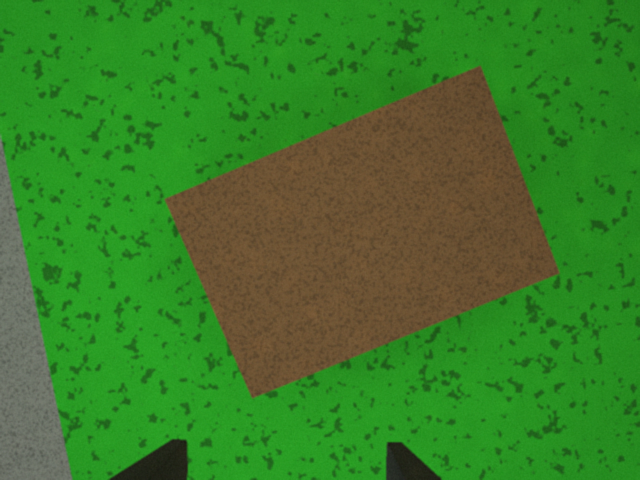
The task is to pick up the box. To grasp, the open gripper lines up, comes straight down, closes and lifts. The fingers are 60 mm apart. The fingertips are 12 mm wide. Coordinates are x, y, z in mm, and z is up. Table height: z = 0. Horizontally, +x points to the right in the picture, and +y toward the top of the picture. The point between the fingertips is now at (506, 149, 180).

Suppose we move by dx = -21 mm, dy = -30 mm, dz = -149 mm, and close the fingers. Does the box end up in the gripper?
No
